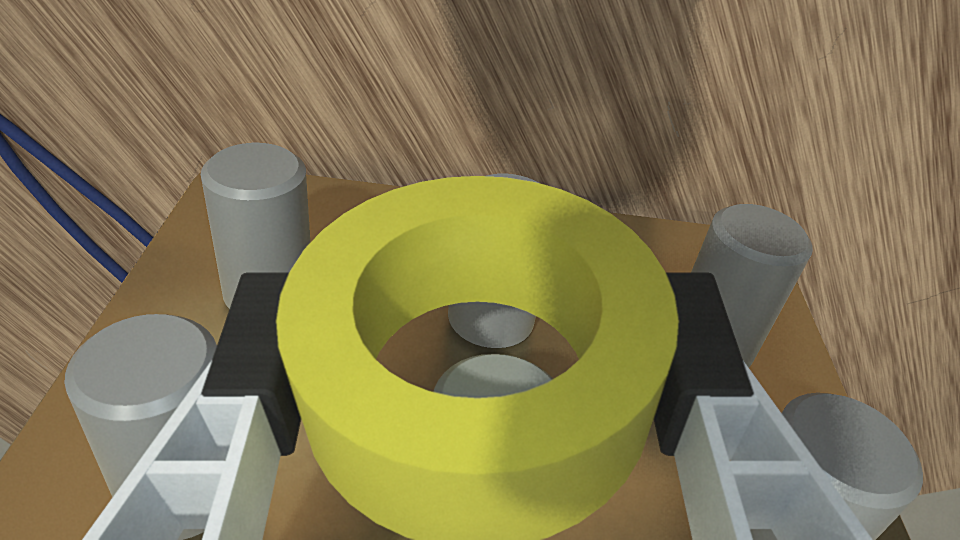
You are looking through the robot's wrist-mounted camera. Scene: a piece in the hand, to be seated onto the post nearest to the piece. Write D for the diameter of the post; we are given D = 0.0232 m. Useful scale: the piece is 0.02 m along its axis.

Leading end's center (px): [477, 381]
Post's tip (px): [502, 399]
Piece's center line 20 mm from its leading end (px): [477, 296]
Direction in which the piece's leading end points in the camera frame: [0.00, 0.71, 0.71]
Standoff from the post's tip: 3.7 mm
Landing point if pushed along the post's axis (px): [475, 395]
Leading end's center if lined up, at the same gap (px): [505, 385]
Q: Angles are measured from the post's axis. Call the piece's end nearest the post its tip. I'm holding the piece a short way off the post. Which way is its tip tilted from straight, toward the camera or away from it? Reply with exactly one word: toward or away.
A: away
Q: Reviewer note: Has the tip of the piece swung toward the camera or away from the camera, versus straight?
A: The tip has swung 5.0° away from the camera.
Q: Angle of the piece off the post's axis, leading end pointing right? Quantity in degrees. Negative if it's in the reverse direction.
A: 5.4
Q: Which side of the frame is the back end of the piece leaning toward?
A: Left
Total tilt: 7.4°
